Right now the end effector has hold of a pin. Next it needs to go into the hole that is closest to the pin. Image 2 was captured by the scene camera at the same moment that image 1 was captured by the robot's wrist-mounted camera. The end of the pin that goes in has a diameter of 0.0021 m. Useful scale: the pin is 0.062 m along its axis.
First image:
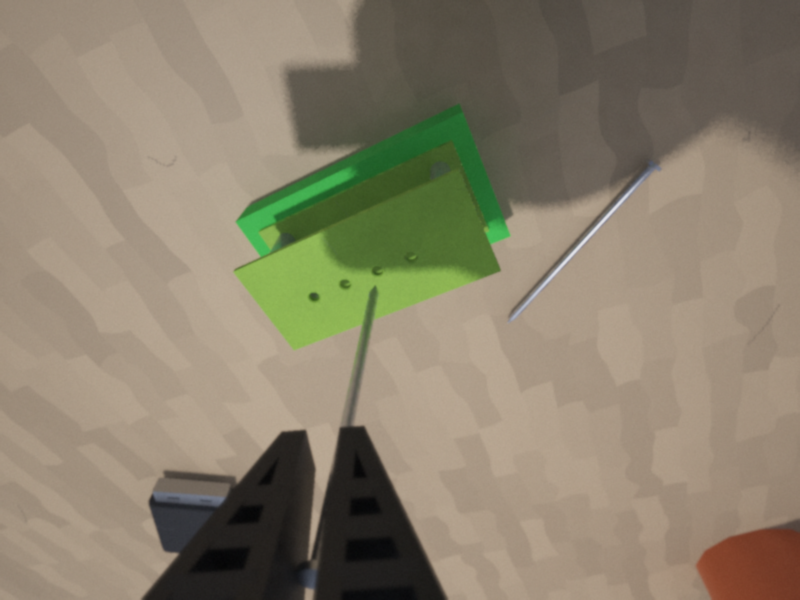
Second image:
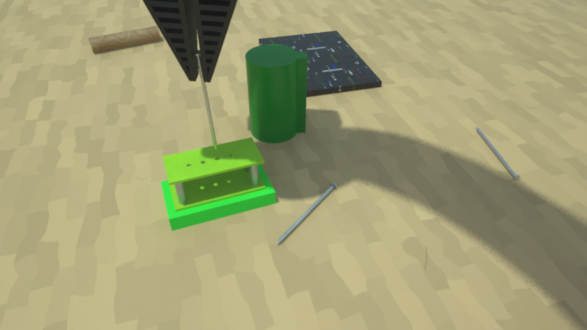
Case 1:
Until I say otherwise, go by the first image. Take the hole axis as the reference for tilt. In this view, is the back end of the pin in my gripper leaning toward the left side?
Yes
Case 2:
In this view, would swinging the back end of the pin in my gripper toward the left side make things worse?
Yes
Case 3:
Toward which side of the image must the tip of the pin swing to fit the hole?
Left
